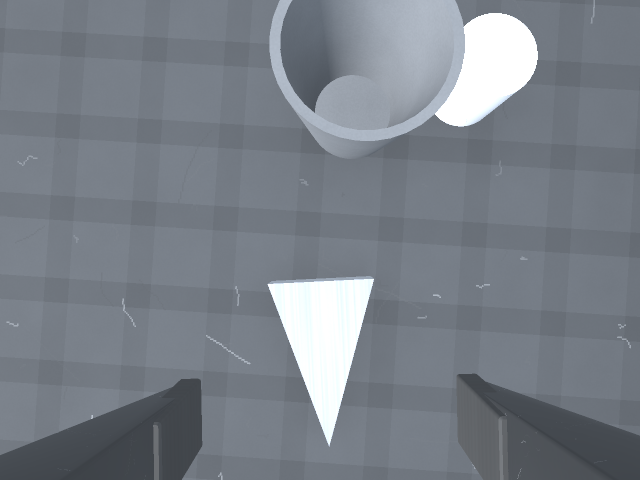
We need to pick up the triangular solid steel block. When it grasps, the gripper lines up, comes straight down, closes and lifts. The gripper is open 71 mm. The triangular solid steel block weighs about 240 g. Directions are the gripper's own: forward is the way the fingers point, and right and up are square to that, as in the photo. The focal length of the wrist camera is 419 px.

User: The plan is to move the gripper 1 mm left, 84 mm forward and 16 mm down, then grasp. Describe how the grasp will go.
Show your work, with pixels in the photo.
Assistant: Open fingertips: (251, 376) and (399, 374)
Their height above the table: 9 mm
Way in: clear.
The fingers overlap it by 7 mm from their tips.
Width at the pads: 25 mm
Once gripped, the pads press on it about 20° from head-on.
Weight: about 240 g
Center of mass: (323, 332), 20 mm horizontally from the middle of where it's gripped
The pads can hold that.
Answer: It's held firmly, and lifts cleanly.
